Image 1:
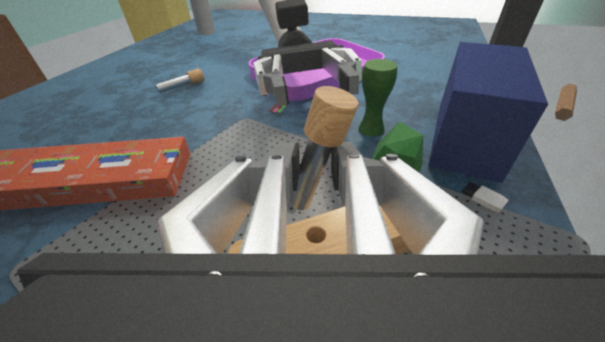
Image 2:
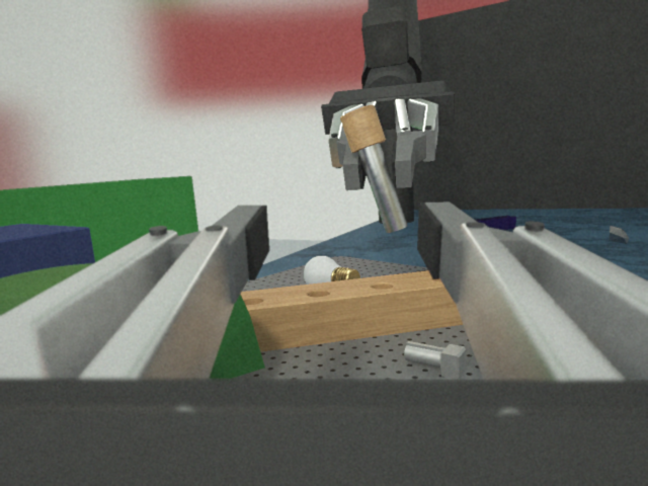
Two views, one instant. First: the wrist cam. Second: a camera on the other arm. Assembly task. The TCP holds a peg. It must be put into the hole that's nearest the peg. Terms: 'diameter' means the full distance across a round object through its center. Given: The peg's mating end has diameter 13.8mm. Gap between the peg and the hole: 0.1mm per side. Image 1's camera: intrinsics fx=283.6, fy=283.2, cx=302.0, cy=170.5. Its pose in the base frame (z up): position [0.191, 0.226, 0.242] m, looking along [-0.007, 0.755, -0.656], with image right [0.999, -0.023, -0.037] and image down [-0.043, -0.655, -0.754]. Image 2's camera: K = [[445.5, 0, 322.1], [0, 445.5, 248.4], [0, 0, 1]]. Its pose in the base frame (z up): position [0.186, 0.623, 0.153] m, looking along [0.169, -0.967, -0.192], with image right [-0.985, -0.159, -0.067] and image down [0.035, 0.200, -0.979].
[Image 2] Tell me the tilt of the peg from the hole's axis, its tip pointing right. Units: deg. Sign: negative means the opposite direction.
16

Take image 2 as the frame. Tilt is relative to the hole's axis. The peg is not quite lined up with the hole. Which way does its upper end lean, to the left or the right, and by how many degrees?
To the left, 16°
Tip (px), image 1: [299, 201]
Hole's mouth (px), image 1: [316, 234]
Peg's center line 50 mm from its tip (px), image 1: [322, 138]
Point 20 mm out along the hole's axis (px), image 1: [315, 216]
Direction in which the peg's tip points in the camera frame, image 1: [-0.25, 0.73, 0.63]
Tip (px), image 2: [396, 229]
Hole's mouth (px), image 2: [382, 285]
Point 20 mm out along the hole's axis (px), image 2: [380, 254]
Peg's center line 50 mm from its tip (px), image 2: [370, 150]
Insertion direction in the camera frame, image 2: [0.07, 0.98, 0.19]
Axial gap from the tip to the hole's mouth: 35.7 mm
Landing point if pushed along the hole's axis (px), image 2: [398, 285]
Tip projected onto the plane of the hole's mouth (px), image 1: [301, 235]

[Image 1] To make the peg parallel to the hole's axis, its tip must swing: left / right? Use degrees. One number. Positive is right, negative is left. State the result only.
16

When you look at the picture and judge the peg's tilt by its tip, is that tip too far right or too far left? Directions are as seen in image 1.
The tip is too far left.
